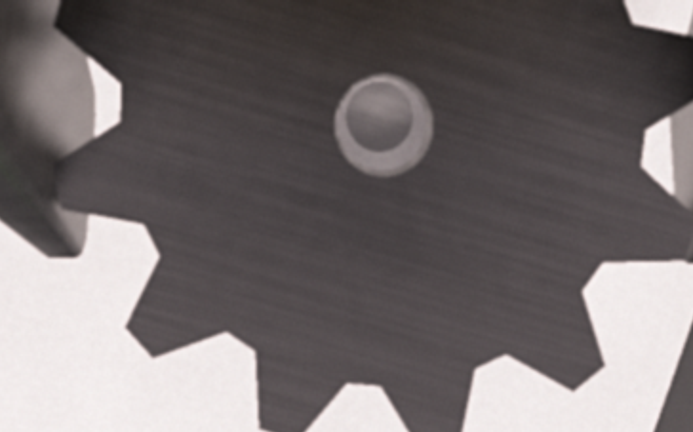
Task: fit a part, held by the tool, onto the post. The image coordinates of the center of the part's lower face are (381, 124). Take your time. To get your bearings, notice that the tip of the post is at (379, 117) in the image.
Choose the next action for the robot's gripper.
It's lined up and straight, so guide it straight on.
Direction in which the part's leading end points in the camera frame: [-0.02, -0.30, 0.95]
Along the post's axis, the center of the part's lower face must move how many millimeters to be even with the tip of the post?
Can't tell exactly from nearly end-on: probably 17 to 32 mm. A look from the side would settle it.
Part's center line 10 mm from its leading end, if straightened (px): (382, 128)
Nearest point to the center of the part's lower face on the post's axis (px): (380, 124)
